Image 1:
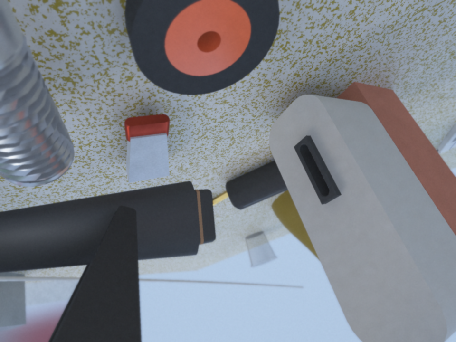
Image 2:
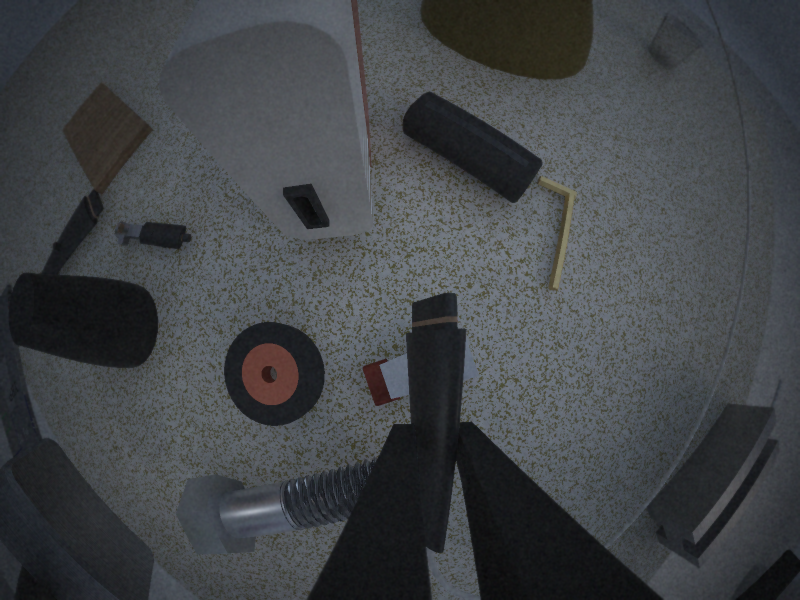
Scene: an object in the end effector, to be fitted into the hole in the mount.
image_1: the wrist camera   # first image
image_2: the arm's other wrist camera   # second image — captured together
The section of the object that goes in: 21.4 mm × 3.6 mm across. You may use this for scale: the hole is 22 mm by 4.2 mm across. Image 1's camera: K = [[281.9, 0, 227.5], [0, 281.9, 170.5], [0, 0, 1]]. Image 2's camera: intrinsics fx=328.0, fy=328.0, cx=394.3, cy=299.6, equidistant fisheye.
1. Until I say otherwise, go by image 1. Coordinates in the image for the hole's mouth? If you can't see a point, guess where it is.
(313, 169)
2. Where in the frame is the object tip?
(211, 215)
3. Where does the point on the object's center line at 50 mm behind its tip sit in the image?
(73, 232)
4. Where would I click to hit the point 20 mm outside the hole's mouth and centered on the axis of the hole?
(273, 172)
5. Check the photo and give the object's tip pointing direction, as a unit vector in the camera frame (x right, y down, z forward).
[0.79, -0.01, 0.61]
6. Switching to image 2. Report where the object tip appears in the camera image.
(432, 298)
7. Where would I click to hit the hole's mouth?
(308, 213)
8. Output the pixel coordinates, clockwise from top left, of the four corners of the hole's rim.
(291, 198), (306, 196), (322, 225), (310, 227)
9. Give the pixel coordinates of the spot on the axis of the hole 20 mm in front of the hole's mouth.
(309, 279)
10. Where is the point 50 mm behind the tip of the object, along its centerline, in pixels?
(431, 478)
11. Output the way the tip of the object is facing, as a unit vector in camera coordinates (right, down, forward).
[0.00, -0.99, 0.15]
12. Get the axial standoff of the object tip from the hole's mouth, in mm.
28.3 mm
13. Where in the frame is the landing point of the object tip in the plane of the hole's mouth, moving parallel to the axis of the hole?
(422, 202)
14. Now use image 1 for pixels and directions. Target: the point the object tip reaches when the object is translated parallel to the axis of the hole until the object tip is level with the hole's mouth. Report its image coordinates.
(264, 206)
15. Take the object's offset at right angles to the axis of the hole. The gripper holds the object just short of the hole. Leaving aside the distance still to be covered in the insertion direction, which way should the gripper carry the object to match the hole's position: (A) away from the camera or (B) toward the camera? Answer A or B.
B
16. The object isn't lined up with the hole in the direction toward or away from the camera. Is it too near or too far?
Too far
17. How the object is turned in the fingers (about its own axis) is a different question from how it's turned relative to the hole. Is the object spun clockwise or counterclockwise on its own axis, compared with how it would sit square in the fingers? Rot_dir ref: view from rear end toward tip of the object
clockwise
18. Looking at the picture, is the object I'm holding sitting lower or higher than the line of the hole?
lower
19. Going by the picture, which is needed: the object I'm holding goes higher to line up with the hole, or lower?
higher
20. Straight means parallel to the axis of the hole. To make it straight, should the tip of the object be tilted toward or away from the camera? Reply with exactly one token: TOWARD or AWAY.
TOWARD
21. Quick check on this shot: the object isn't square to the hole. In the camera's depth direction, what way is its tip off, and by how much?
Away from the camera, 4°
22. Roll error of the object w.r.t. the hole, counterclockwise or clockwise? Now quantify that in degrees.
clockwise, 22°
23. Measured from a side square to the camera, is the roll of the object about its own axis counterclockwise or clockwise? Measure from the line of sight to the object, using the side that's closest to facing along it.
clockwise
